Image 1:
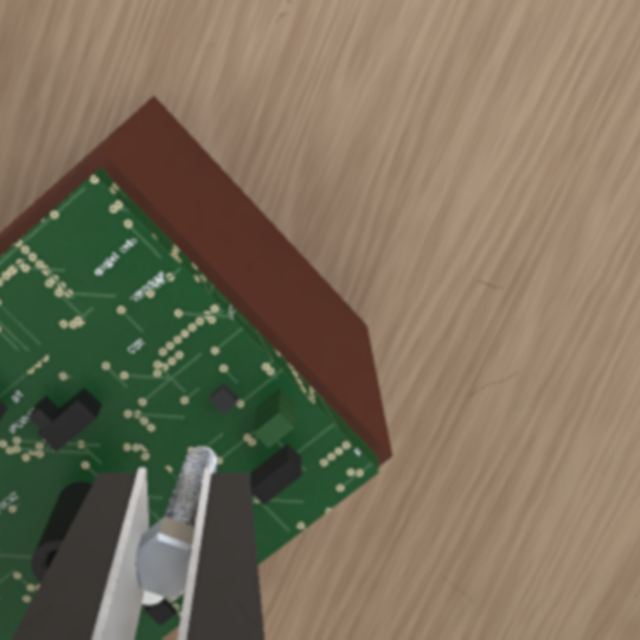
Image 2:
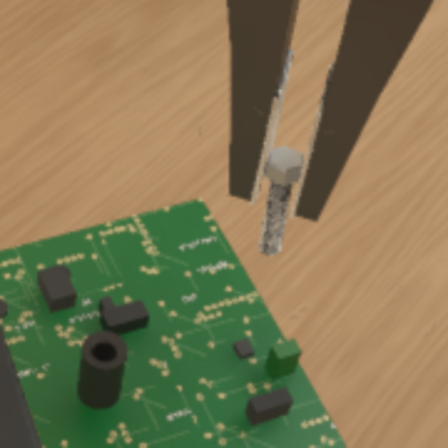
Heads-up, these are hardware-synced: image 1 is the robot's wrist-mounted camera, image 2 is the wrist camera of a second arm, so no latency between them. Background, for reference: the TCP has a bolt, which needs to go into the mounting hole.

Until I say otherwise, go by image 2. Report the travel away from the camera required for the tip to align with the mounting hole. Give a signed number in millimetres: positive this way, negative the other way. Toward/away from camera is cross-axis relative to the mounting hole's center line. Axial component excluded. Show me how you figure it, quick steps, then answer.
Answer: Image 2: tip at [269, 249], mounting hole at [104, 349]
Image 1: tip at [202, 460], mounting hole at [59, 565]
Let g be the gap along the axis, d the offset away from image 2's camera, and s the offset to the right in image 2
s ≈ 31.2 mm
In image 2 it looks 27.2 mm out along the axis: 0.59 g + 0.81 d - 0.08 s = 27.2
In image 1 it looks -19.1 mm out along the axis: 0.68 g - 0.65 d - 0.35 s = -19.1
Solving: g = 13.6 mm, d = 26.8 mm
Answer: -26.8
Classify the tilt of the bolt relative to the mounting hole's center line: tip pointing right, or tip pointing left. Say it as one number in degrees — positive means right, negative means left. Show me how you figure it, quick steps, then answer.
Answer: Tip at [269, 249]
20 mm back along its center line: [282, 179]
If it were straight, that would be at [285, 187]
The difference has a component of 4.6 px left
At about 4.67 px/mm, that's 4.6 / 4.67 = 1.0 mm
Its back end leans asin(1.0 / 20) = 3° that way, so its tip points right
Answer: 3
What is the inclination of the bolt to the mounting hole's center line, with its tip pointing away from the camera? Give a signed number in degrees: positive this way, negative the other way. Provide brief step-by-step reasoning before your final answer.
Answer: If it were straight, the bolt would be seen about 42° from end-on
It's seen about 49° from end-on
Its back end leans 49 - 42 = 7° away from the camera, so its tip points toward the camera
Answer: -7
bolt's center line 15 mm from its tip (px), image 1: [183, 517]
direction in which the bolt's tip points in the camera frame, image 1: [0.06, -0.10, 0.99]
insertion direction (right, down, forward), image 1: [0.00, -0.21, 0.98]
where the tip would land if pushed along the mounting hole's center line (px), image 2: [258, 287]
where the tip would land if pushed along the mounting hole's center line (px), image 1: [211, 411]
